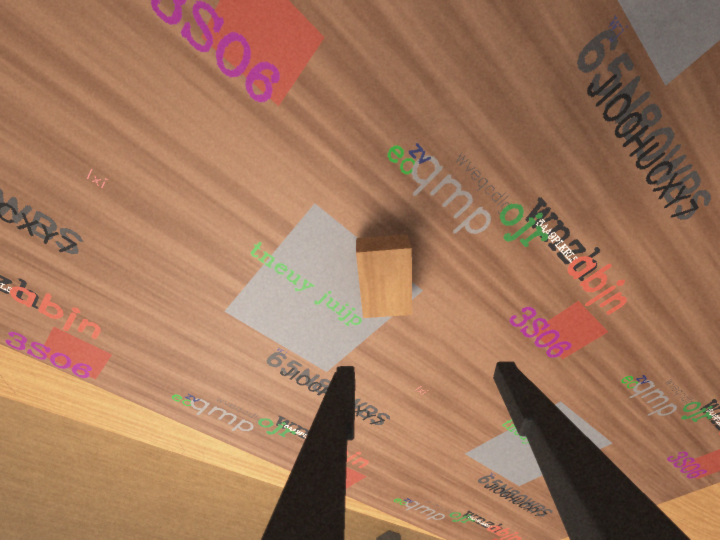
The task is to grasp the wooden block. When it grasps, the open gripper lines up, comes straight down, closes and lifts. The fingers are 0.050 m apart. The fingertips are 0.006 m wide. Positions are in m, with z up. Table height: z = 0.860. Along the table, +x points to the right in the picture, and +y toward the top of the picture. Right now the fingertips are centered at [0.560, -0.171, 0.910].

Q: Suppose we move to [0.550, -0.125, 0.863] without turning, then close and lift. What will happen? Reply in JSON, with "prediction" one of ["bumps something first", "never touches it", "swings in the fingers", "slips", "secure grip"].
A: {"prediction": "never touches it"}

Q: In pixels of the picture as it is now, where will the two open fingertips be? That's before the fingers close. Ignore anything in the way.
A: [331, 210] and [451, 205]

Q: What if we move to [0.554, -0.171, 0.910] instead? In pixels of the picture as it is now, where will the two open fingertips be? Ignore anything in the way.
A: [337, 373] and [476, 369]

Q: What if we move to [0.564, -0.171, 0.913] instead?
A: [367, 381] and [510, 377]

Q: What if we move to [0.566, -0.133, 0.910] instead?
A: [372, 286] and [539, 280]

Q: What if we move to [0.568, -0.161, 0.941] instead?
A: [384, 442] and [579, 438]

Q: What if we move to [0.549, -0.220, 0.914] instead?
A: [329, 461] and [446, 458]

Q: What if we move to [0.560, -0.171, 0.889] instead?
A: [355, 334] and [476, 331]
